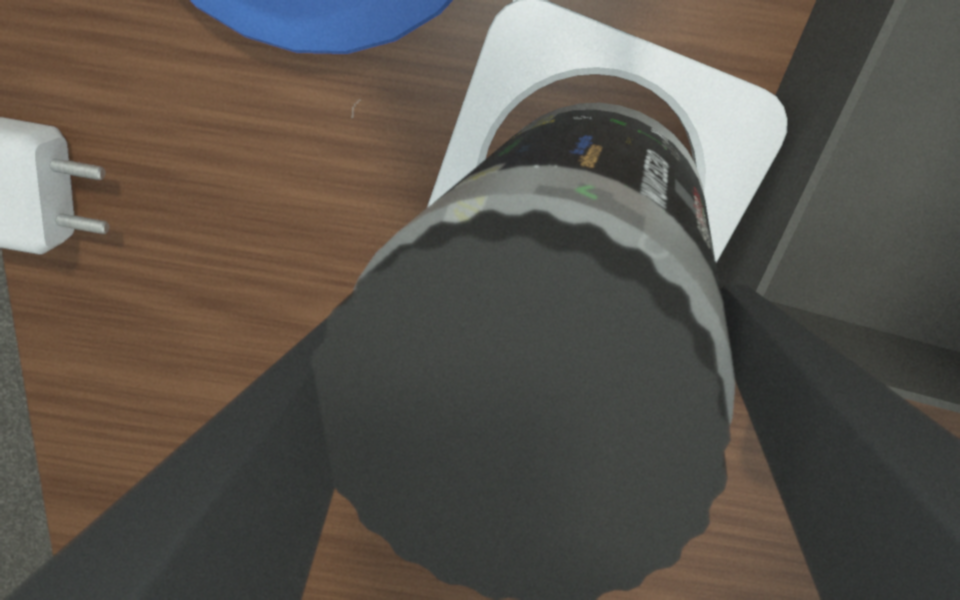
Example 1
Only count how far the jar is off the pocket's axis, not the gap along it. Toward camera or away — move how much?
4.2 mm toward the camera.

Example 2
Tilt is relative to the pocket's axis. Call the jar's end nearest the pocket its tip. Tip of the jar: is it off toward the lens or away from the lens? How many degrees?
Away from the lens, 5°

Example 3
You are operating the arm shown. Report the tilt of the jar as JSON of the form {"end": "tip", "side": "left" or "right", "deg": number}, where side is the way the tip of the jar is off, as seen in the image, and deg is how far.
{"end": "tip", "side": "right", "deg": 9}

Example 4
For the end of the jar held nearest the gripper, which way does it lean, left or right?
left

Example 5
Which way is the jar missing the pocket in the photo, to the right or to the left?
It's missing it to the left.

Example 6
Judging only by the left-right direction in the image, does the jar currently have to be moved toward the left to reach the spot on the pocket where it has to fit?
No

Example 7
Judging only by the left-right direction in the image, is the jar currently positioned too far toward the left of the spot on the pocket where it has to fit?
Yes
